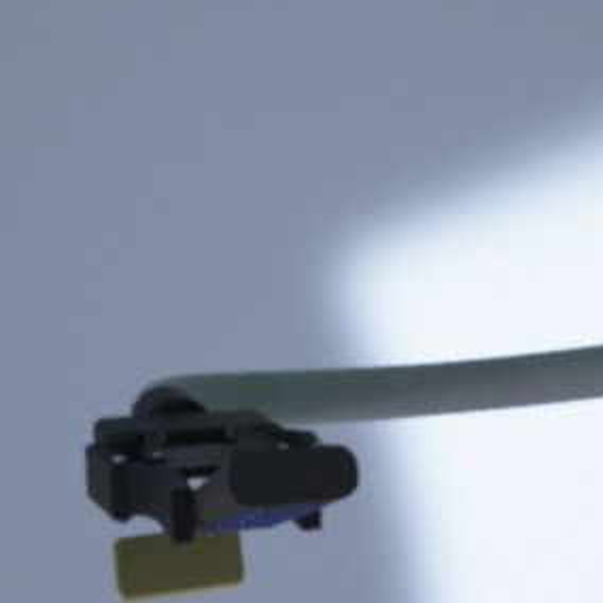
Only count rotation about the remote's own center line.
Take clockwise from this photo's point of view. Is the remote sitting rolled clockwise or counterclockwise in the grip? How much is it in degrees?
0°
